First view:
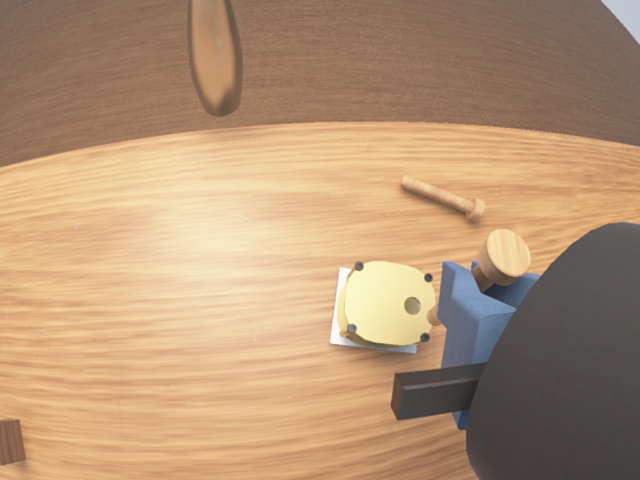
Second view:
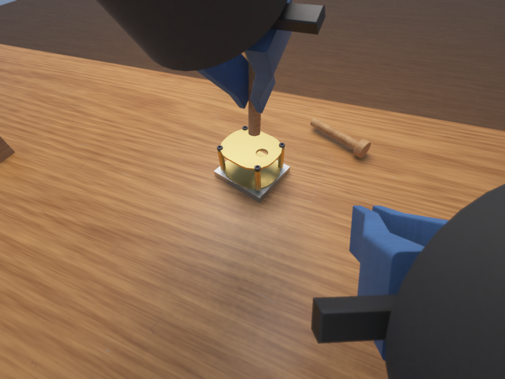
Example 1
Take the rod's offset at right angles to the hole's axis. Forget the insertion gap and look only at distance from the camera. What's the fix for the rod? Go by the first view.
Move it away from the camera.

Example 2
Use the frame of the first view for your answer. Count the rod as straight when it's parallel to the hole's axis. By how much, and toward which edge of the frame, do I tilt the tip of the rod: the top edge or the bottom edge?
9° toward the top edge

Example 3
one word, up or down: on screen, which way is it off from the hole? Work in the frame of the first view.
down
